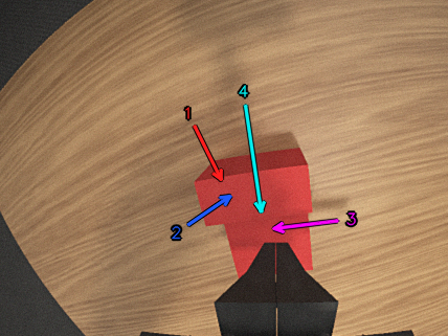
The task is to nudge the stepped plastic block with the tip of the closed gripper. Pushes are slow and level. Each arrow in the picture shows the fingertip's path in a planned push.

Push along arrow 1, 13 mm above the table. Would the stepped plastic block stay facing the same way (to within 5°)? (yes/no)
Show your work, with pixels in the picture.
The push goes from (194, 126) to (221, 179).
In the picture, it goes mostly down.
The center of mass is at (261, 204).
The push's line passes left of the center of mass.
Pushing down, left of the center of mass, turns it counterclockwise.
Answer: no
